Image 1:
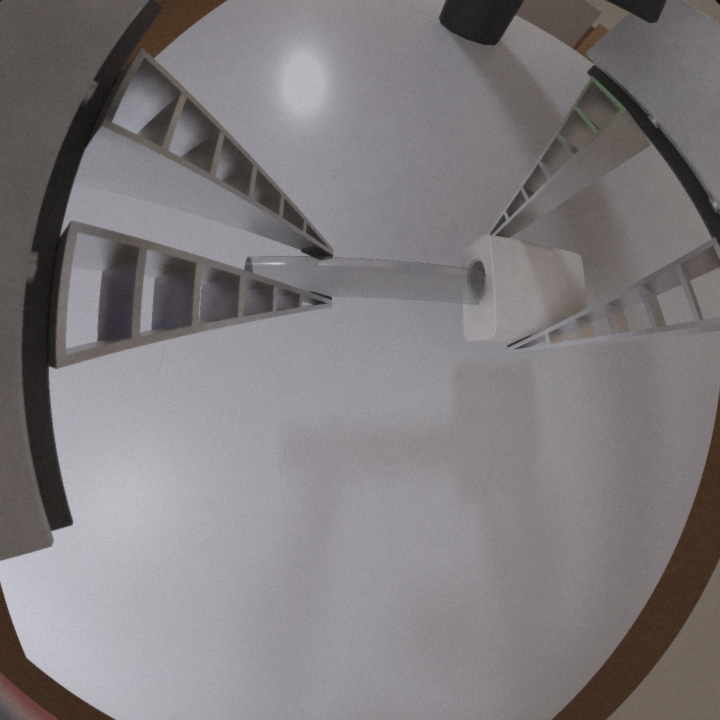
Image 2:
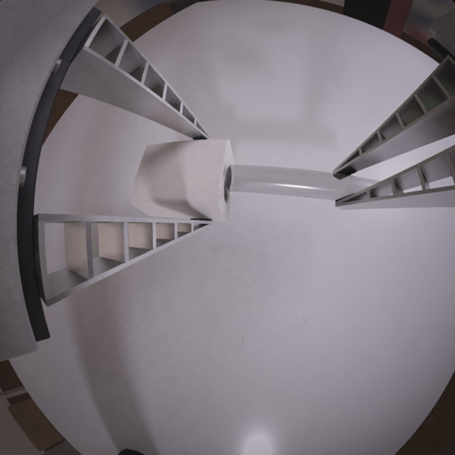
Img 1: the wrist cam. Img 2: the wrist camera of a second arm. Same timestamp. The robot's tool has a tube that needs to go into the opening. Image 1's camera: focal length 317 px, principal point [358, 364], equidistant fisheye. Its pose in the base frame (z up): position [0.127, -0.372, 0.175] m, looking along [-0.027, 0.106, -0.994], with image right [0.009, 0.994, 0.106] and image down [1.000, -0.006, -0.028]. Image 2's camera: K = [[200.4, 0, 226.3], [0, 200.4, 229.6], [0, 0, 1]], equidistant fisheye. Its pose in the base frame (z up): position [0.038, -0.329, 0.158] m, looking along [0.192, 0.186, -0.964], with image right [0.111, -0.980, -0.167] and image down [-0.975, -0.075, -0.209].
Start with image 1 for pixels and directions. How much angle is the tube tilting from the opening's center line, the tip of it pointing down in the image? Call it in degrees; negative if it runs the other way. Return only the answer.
1

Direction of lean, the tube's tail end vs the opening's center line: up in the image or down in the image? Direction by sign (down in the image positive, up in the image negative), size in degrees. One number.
-1

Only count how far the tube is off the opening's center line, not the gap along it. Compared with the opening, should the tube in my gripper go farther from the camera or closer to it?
It should go farther from the camera.

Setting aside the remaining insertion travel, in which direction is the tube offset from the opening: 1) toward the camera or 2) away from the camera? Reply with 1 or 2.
1
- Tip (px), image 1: [477, 287]
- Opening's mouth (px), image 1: [475, 278]
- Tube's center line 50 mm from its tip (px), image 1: [364, 278]
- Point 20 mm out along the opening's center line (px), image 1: [434, 274]
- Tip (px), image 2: [229, 177]
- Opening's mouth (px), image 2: [227, 188]
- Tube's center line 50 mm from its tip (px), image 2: [314, 184]
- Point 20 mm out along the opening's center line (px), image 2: [260, 190]
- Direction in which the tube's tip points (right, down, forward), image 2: [-0.97, -0.09, 0.20]
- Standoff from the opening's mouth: 1 mm
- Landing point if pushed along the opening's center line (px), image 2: [227, 177]
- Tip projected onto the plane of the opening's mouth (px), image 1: [480, 287]

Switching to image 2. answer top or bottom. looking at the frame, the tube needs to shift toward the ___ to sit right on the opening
bottom

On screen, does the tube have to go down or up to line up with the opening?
Down
